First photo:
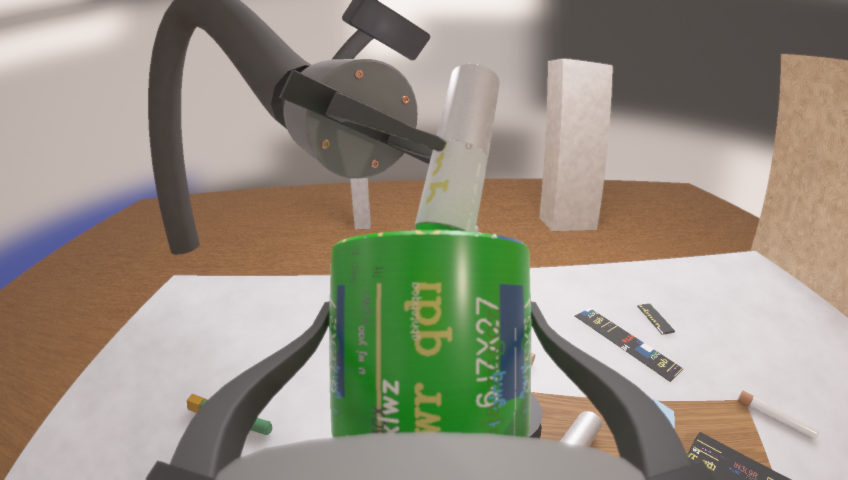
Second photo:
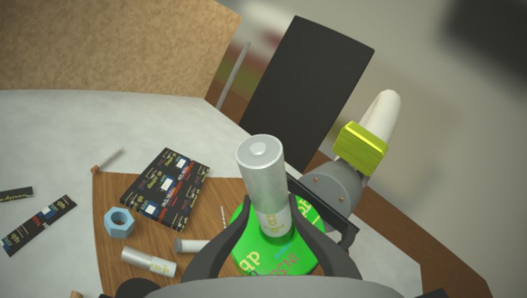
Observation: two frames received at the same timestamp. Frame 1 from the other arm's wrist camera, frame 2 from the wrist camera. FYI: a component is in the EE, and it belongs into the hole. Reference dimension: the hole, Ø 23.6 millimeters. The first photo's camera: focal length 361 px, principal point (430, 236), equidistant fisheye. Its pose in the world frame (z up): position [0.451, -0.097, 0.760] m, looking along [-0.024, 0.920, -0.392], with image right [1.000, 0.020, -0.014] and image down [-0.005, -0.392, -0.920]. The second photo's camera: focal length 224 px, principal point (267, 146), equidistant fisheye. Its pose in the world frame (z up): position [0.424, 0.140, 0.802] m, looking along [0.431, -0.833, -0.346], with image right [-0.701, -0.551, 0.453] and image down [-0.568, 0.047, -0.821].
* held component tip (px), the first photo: (443, 233)
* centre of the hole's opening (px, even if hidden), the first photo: (436, 249)
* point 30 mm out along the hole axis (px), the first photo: (436, 167)
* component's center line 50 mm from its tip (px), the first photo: (468, 116)
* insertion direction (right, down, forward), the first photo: [0.00, 0.98, -0.20]
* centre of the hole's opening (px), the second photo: (278, 227)
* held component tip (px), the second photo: (275, 223)
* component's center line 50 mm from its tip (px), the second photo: (265, 178)
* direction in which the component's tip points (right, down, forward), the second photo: [0.14, 0.72, 0.69]
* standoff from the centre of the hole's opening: 5.6 mm
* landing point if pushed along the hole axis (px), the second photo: (275, 226)
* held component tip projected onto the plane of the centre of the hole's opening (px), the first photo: (443, 249)
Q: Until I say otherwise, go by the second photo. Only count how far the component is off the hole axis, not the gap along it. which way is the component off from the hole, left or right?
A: left
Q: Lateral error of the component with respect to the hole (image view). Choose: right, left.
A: Left
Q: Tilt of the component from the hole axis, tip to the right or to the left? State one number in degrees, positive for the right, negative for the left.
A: 13
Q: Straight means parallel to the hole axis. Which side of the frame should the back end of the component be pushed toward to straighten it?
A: Right
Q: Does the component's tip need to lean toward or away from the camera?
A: It needs to lean away from the camera.
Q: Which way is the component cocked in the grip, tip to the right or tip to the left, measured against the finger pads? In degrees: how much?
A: right, 7°
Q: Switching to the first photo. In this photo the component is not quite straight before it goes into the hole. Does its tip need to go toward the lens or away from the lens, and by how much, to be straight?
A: Away from the lens, 4°
